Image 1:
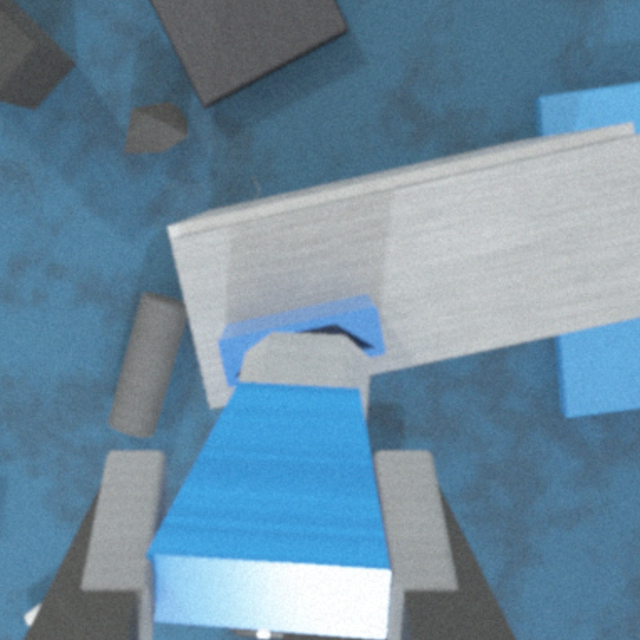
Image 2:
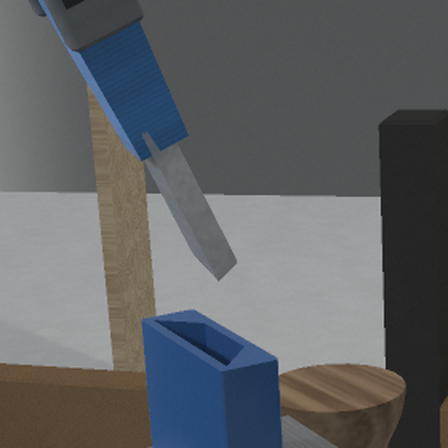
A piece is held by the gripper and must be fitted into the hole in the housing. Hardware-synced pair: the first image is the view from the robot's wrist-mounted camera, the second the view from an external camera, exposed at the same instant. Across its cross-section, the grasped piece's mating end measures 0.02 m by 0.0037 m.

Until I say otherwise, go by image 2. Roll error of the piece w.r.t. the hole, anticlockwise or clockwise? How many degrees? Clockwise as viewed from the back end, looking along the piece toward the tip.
14° clockwise

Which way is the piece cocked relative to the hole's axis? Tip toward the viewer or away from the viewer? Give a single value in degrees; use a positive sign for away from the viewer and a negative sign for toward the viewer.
-1

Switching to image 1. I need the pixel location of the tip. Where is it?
[308, 343]

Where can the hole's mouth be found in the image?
[301, 347]

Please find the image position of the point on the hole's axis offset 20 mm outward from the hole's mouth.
[302, 365]

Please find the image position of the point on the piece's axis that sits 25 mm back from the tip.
[294, 431]

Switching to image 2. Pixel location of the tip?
[217, 262]

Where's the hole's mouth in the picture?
[206, 338]

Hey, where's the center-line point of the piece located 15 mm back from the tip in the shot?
[165, 161]

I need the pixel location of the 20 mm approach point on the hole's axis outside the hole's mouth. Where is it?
[195, 192]

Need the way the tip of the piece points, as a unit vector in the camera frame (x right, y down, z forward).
[0.46, 0.84, 0.30]

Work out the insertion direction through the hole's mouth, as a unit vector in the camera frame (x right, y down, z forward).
[0.08, 0.93, 0.35]

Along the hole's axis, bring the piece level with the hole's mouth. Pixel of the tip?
[223, 338]

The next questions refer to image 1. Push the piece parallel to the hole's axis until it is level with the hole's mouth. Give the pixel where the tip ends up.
[307, 334]
